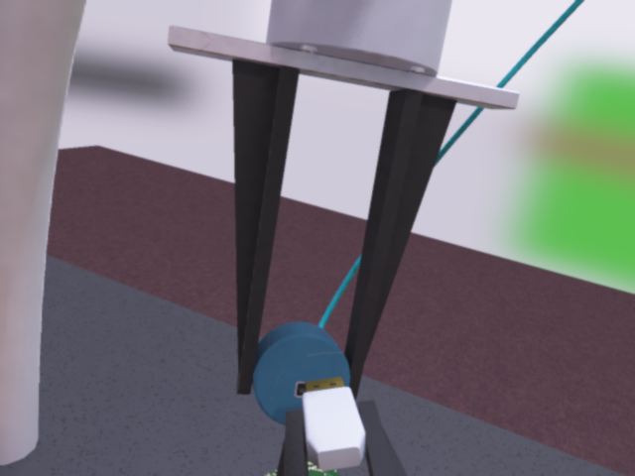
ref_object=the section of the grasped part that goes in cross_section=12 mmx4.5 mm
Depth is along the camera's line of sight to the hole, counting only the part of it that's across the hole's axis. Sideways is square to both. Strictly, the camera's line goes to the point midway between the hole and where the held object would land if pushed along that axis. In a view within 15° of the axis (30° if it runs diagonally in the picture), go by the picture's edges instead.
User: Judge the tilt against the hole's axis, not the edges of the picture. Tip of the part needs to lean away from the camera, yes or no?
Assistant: No

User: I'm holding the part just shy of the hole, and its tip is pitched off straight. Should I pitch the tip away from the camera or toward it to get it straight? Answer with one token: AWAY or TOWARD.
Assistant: TOWARD

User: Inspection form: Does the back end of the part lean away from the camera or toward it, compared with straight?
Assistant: The back end leans 3.8° toward the camera.

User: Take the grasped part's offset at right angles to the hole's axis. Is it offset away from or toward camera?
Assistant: Toward

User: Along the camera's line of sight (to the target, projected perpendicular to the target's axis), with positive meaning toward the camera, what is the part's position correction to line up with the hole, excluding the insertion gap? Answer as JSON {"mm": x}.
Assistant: {"mm": -9.6}

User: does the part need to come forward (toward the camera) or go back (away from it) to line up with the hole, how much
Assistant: back, 9.6 mm

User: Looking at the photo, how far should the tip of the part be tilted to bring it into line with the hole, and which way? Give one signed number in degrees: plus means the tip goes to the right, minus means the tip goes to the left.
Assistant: -5.8°

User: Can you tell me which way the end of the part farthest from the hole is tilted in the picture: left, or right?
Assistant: Left

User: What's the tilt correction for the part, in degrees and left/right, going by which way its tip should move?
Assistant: 5.8° left

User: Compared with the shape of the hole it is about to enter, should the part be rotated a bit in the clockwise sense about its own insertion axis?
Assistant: Yes
